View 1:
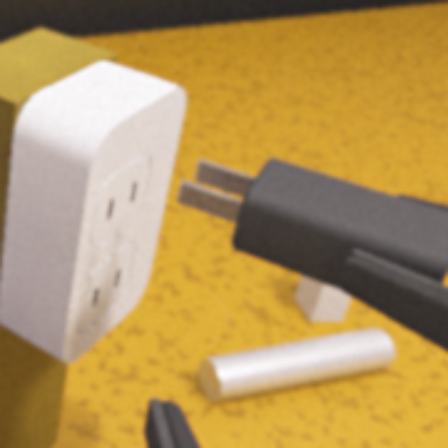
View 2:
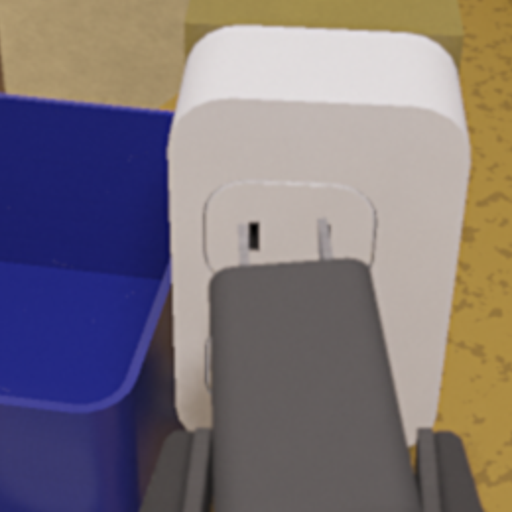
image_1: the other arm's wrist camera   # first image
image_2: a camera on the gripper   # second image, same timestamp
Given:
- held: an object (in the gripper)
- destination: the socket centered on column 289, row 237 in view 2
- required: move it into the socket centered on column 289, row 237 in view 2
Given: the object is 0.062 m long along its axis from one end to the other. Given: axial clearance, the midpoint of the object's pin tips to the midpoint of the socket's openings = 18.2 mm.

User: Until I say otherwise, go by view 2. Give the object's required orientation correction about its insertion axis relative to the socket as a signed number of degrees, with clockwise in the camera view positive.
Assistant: 3°
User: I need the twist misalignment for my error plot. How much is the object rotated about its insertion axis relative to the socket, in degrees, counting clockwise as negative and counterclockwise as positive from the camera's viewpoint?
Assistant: 3°
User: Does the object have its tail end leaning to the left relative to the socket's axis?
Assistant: No
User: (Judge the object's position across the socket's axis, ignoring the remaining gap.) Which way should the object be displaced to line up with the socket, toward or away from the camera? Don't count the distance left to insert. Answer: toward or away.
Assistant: away
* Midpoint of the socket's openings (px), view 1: (122, 200)
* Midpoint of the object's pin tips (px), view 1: (188, 180)
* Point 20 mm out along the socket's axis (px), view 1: (185, 228)
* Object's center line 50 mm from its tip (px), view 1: (390, 250)
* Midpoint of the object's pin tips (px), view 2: (282, 235)
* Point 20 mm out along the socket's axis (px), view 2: (284, 313)
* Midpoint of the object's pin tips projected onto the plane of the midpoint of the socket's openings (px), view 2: (287, 169)
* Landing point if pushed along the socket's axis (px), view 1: (128, 156)
